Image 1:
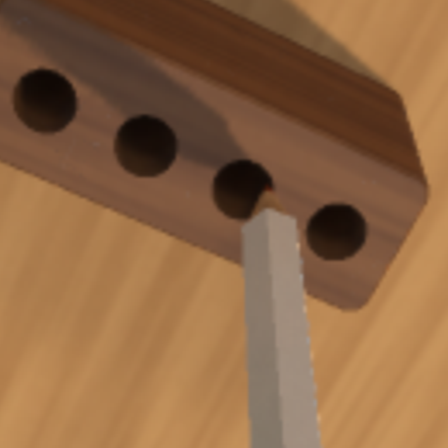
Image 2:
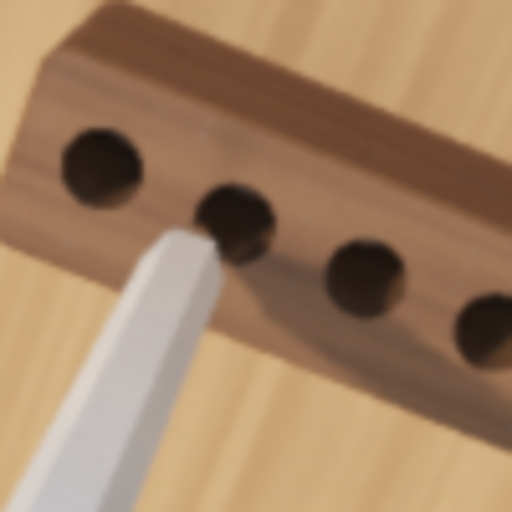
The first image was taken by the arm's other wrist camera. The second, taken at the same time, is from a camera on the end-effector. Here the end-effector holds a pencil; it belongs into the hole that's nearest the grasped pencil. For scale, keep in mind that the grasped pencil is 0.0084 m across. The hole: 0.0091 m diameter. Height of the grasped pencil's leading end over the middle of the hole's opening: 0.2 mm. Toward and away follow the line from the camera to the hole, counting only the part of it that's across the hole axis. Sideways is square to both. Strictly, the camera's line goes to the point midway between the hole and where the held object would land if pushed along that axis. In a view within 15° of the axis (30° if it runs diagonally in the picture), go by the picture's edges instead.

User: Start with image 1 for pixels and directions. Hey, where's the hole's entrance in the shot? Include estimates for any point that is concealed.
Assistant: (242,190)
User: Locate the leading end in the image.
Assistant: (267,188)
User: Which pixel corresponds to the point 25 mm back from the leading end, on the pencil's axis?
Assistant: (272,266)
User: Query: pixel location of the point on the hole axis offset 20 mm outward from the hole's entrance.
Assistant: (245,251)
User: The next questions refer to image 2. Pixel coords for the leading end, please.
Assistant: (202,229)
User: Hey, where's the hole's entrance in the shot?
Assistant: (234,224)
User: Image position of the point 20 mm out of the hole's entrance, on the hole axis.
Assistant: (214,272)
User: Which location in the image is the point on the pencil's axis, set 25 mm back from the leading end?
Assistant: (173,291)
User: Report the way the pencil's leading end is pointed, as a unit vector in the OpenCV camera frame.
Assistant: [0.06, -0.39, 0.92]
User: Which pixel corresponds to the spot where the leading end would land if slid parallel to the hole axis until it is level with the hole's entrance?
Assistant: (202,228)
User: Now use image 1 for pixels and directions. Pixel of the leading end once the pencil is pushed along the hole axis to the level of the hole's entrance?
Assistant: (267,187)
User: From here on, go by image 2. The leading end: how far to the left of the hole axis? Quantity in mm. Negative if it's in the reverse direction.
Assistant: 3.0
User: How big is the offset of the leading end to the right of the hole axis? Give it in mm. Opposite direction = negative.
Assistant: -3.0
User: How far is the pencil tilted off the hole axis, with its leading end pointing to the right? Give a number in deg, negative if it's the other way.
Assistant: 0.0
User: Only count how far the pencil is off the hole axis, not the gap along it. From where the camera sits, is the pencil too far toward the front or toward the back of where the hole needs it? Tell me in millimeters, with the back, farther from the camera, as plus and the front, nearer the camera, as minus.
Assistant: +1.9 mm
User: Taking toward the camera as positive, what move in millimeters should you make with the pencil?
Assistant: 1.9 mm
